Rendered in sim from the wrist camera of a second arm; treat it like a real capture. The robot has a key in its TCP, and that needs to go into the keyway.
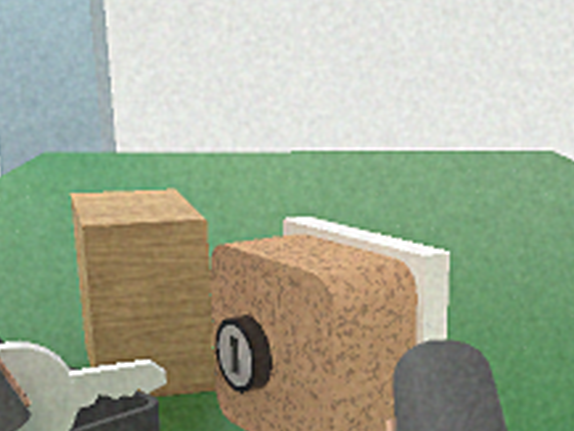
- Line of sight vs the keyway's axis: 61°
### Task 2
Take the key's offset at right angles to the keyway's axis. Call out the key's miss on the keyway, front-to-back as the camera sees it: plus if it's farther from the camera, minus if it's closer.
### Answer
+10 mm
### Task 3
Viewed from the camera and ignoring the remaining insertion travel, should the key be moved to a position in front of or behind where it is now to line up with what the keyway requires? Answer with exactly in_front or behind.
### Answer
in_front
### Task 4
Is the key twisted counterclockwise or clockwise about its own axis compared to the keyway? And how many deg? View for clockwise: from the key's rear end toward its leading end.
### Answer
Can't tell exactly from this view: probably between 20° clockwise and 15° counterclockwise. I'd look again from closer, or from another side.
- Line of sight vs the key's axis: 88°
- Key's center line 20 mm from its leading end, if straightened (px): (83, 393)
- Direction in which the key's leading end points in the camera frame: [0.96, -0.17, 0.21]
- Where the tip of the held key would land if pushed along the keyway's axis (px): (216, 365)
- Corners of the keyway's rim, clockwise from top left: (230, 335), (238, 338), (239, 376), (231, 372)
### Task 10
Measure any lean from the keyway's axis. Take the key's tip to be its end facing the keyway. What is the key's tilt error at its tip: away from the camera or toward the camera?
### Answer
The tip is off by 23° toward the camera.
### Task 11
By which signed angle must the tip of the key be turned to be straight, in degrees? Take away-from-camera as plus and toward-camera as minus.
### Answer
+23°
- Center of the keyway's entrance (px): (234, 355)
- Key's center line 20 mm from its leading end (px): (76, 389)
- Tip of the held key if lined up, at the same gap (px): (182, 366)
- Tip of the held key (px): (165, 376)
